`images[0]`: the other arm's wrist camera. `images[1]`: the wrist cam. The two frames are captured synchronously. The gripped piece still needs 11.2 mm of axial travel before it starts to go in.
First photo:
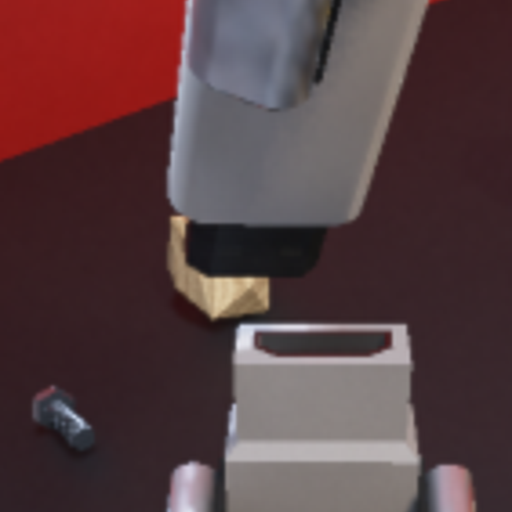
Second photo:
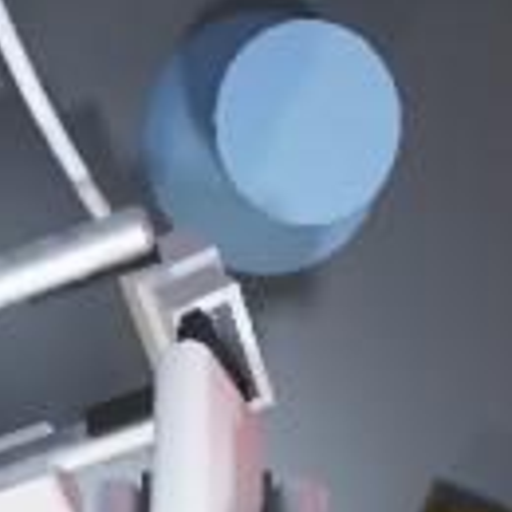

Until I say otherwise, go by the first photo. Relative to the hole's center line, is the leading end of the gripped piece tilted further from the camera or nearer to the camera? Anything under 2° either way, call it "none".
Further
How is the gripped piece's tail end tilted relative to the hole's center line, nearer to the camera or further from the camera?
Nearer
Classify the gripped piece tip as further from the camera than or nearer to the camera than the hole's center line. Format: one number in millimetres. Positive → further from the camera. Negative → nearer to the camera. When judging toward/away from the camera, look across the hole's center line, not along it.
-4
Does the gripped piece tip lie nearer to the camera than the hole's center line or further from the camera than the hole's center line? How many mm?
Nearer, 4 mm
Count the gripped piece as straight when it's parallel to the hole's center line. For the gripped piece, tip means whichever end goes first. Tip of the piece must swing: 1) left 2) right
2
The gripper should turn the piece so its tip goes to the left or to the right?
So the tip goes to the right.
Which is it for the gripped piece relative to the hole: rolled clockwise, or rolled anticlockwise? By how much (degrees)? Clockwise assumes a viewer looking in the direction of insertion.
Anticlockwise, 14°
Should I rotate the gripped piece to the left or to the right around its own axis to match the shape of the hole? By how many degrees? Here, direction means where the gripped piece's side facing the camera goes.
Left, 14°
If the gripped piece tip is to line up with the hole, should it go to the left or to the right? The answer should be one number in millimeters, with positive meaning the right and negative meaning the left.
+8
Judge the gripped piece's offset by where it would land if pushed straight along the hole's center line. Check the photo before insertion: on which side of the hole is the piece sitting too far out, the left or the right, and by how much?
The left, 8 mm
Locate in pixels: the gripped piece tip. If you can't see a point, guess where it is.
[251, 263]
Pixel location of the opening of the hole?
[322, 343]
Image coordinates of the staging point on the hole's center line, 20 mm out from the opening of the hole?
[323, 167]
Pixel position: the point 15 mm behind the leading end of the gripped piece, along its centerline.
[275, 150]
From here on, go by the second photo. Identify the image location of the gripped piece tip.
[210, 350]
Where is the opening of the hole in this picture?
[224, 358]
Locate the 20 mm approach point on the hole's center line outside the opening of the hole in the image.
[275, 410]
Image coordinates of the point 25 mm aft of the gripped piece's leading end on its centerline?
[210, 484]
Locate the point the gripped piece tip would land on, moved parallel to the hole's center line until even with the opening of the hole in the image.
[184, 323]
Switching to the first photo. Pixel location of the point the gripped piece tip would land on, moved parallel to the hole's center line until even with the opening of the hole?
[255, 359]
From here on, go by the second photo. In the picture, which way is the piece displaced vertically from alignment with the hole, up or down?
Up
